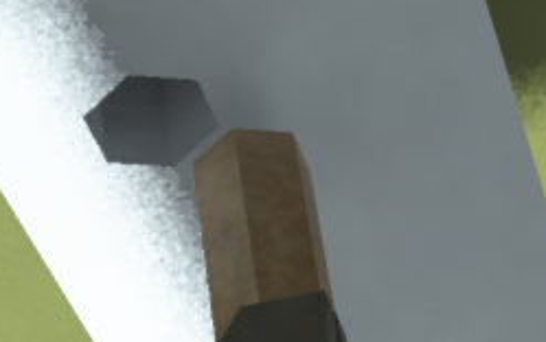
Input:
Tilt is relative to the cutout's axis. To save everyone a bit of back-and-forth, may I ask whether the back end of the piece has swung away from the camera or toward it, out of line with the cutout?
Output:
Away

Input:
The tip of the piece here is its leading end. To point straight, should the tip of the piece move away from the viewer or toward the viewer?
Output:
away

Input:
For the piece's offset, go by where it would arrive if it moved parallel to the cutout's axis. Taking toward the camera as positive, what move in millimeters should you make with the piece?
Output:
1 mm

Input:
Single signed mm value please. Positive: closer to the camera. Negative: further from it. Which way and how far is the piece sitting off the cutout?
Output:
-1

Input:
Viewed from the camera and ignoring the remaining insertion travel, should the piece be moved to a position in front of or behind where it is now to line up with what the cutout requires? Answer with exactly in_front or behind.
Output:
in_front

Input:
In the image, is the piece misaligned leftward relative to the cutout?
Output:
No

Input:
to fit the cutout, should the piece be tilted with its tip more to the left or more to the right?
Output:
left

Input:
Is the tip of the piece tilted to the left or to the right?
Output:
The tip is tilted to the right.
